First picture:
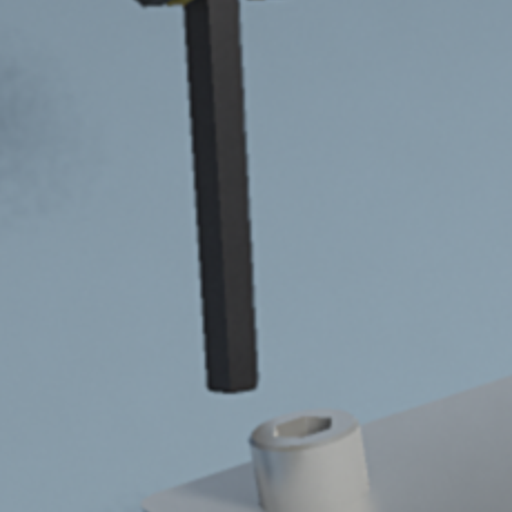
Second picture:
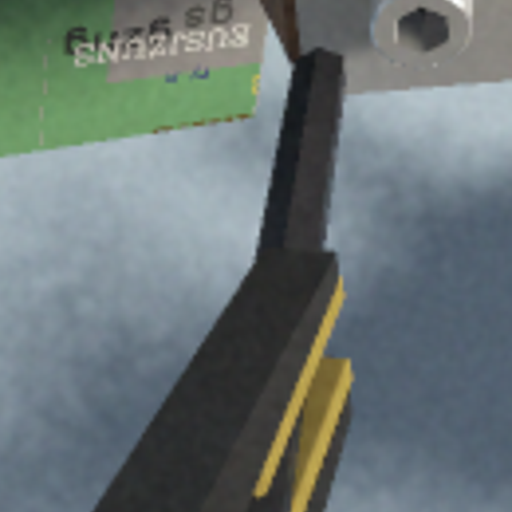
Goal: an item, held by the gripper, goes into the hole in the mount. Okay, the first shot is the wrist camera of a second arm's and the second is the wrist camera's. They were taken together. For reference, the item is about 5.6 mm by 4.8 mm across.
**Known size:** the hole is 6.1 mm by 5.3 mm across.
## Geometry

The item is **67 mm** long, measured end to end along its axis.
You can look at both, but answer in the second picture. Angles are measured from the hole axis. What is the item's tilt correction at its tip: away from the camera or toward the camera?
The tip needs 8° toward the camera.
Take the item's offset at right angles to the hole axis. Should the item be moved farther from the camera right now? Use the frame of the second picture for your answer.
No
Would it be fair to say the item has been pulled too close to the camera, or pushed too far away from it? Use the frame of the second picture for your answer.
pushed
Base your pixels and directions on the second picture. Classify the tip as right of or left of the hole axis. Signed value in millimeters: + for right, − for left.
-9.7
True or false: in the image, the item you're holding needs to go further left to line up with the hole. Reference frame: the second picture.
False
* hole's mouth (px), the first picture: (303, 426)
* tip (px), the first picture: (233, 388)
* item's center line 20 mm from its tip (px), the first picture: (221, 178)
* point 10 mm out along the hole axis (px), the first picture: (285, 322)
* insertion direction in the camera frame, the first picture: [0.15, 0.92, 0.36]
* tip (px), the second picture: (320, 69)
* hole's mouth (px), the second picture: (422, 30)
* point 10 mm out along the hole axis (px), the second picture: (420, 97)
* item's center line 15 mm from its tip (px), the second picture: (305, 160)
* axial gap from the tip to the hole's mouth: 2.2 mm
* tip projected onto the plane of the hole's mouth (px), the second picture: (322, 54)
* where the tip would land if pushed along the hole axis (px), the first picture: (237, 410)
